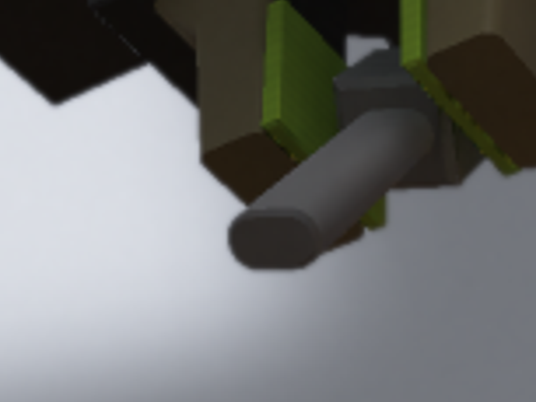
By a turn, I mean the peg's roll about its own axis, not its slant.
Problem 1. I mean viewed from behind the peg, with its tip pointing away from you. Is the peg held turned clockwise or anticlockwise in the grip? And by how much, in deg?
anticlockwise, 18.9°
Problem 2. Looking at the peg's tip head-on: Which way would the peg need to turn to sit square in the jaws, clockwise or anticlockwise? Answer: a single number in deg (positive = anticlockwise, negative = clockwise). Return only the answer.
18.9
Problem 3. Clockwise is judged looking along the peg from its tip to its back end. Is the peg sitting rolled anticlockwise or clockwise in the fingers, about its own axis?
clockwise
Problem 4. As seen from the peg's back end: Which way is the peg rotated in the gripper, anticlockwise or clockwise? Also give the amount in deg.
anticlockwise, 18.9°
